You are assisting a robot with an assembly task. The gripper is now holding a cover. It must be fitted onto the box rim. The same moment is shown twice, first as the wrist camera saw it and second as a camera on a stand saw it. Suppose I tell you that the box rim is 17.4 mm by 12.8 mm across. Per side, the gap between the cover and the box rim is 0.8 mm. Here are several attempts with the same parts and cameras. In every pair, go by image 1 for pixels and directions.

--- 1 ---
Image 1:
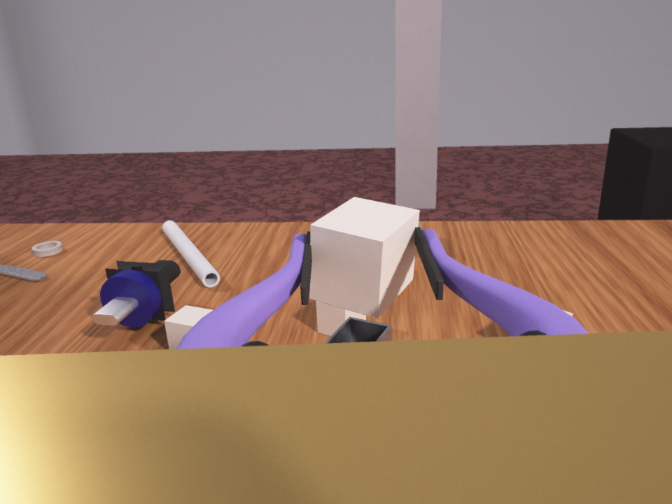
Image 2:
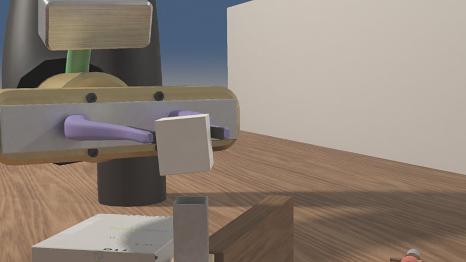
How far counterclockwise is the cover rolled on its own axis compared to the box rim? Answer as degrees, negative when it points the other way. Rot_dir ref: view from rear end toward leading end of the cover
-1
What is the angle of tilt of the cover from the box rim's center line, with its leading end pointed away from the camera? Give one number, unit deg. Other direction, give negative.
3
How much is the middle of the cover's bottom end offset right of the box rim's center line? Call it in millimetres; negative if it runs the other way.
1.9

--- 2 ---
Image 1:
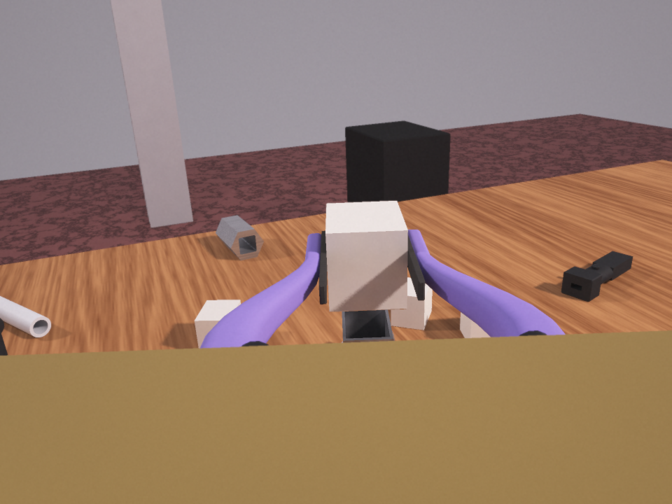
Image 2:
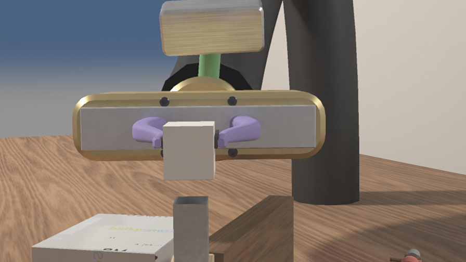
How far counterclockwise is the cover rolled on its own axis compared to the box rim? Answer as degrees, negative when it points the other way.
0
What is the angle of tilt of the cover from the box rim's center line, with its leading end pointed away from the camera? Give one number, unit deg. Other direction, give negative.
0
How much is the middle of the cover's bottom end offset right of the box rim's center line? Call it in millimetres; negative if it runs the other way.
0.0

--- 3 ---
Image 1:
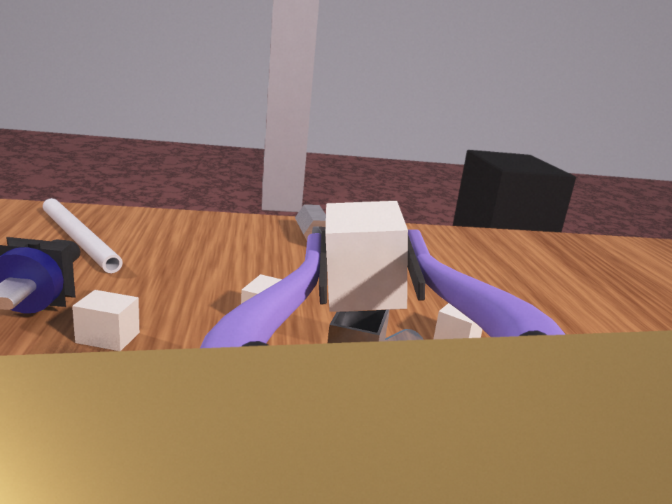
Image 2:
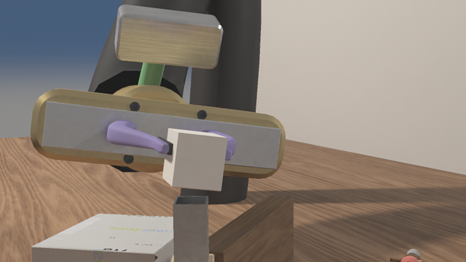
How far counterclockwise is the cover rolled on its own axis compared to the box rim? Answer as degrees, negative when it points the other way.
15
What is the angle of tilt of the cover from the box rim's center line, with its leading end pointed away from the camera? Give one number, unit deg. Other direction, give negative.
2
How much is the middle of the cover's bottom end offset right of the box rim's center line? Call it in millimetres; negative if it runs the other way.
0.2
